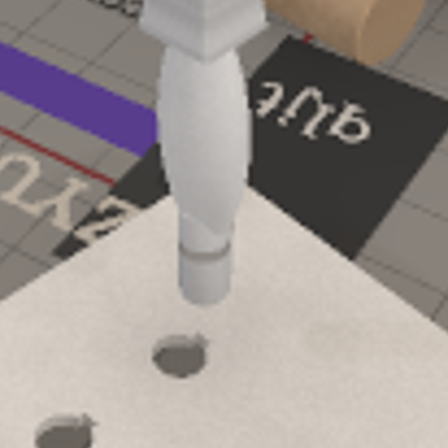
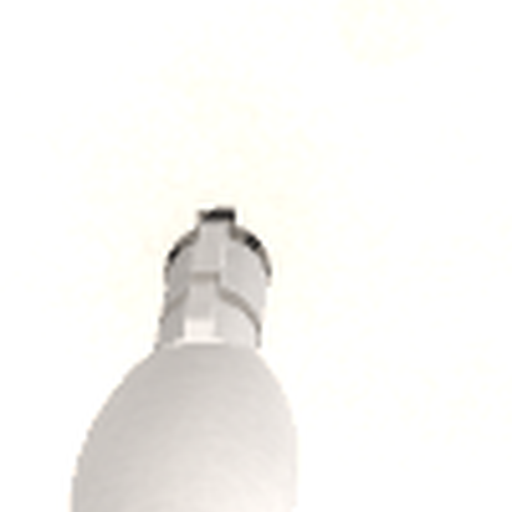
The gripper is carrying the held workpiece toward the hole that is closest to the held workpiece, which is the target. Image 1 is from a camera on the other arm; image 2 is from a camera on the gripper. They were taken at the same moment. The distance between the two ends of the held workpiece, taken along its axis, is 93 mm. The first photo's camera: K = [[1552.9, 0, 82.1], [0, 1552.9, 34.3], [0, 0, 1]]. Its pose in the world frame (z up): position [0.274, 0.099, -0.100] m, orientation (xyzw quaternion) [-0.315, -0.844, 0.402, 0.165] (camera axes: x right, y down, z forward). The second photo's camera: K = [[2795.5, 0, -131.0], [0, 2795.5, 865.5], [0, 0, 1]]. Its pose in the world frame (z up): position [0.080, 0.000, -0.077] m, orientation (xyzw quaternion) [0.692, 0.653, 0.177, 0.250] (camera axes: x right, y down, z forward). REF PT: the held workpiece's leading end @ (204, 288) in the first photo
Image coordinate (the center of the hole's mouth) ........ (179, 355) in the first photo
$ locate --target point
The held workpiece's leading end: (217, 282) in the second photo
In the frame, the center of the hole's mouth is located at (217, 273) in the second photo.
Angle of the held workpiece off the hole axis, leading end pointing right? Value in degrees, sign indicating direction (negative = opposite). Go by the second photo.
5
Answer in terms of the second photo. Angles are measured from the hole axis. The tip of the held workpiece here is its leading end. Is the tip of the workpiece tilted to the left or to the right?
The tip is tilted to the right.
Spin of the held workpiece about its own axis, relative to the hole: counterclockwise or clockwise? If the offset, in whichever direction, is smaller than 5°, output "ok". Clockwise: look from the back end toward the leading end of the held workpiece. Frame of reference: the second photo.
ok
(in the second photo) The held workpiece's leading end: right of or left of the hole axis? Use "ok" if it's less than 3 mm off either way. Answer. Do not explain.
ok
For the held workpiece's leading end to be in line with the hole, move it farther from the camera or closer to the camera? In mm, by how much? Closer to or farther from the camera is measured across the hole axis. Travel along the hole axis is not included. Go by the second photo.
Farther, 4.0 mm
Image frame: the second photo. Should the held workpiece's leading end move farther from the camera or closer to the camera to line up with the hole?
Farther
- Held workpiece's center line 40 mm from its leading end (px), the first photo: (203, 56)
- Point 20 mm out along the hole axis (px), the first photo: (188, 257)
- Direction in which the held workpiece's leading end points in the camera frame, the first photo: [0.05, 0.81, 0.58]
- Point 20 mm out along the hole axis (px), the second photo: (223, 392)
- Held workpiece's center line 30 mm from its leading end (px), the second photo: (183, 491)
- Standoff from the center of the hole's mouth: 10.9 mm
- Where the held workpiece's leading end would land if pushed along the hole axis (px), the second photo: (214, 221)
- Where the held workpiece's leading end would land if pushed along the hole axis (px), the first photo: (198, 340)
